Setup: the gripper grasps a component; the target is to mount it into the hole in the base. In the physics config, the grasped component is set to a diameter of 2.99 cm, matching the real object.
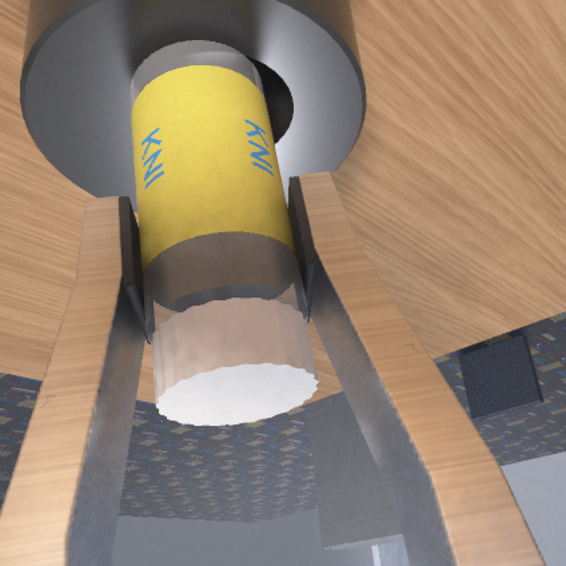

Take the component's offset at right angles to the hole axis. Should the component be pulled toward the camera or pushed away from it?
pushed

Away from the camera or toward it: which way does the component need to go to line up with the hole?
away

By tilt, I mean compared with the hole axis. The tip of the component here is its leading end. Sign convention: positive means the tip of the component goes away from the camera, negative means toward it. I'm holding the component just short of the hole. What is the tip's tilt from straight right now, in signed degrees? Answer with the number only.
3

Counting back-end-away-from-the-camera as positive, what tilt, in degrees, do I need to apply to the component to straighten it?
3 degrees

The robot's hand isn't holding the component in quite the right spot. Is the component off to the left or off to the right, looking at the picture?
It's off to the left.

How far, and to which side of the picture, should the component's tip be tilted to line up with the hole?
4° to the right

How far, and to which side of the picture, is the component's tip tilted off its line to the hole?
4° to the left
